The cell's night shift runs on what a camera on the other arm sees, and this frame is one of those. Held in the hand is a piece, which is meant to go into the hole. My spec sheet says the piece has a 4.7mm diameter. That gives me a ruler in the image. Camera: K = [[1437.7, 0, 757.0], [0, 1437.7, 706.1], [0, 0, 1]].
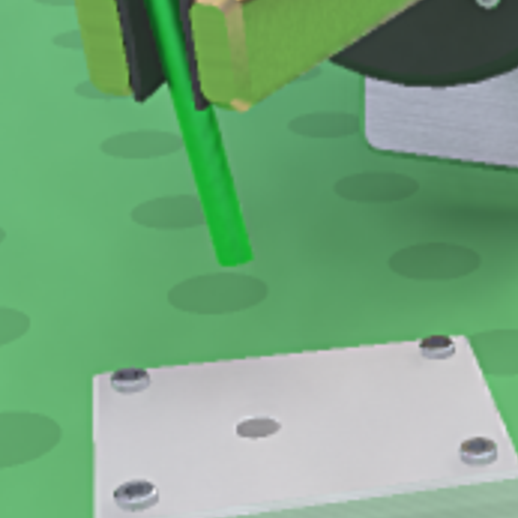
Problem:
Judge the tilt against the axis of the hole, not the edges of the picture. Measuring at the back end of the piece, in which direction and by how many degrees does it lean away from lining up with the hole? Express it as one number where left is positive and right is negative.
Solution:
+4.4°
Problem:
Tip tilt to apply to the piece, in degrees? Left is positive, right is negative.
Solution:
+4.4°
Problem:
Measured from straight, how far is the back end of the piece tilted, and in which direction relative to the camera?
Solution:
5.0°, away from the camera
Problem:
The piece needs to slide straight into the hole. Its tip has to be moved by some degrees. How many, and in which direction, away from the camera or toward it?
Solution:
5.0 degrees, away from the camera.
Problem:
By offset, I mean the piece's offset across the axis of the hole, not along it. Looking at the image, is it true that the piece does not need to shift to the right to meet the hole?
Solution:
Yes
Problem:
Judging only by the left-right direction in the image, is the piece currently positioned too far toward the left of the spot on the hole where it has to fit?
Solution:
No
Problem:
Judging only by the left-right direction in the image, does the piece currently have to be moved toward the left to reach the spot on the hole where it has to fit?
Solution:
Yes
